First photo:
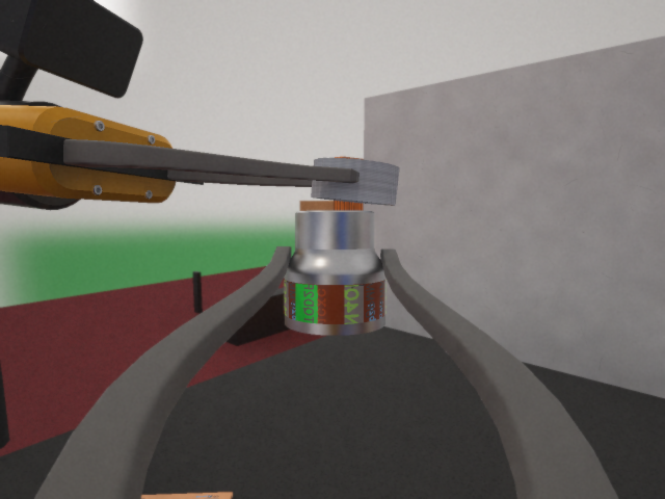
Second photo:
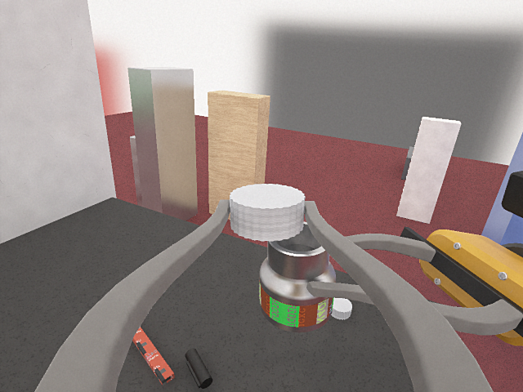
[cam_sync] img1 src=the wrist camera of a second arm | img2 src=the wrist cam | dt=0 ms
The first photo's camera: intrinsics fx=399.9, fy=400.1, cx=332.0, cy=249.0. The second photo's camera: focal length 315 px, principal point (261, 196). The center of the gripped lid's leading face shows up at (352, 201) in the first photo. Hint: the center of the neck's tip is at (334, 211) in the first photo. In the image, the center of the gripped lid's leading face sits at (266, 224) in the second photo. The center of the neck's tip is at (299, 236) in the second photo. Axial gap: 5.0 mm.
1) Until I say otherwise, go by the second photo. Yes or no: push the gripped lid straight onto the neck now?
No. Tilt the gripped lid's tail end 6 degrees nearer to the camera, pivoting on its leading end. Shift the gripped lid 16.5 mm to the right and 2.5 mm nearer to the camera. Then slide it straight on.
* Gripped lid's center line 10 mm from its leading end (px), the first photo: (355, 178)
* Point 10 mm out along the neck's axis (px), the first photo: (334, 186)
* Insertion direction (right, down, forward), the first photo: [0.00, 1.00, 0.06]
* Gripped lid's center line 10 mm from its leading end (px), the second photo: (267, 206)
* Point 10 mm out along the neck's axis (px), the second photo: (300, 219)
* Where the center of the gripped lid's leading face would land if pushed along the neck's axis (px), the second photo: (266, 232)
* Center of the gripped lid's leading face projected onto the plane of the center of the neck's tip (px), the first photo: (352, 213)
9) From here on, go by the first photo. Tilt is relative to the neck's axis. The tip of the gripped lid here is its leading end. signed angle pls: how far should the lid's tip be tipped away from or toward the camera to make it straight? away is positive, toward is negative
-2°
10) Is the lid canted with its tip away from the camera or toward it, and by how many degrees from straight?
Tip away from the camera, 2°
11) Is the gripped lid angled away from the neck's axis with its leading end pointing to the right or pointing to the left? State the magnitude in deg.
6 degrees left
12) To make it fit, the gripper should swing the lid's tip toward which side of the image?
Right
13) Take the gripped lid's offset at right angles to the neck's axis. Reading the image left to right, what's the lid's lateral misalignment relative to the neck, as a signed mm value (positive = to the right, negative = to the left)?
+7.5 mm
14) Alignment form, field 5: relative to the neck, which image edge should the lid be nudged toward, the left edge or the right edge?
Left edge
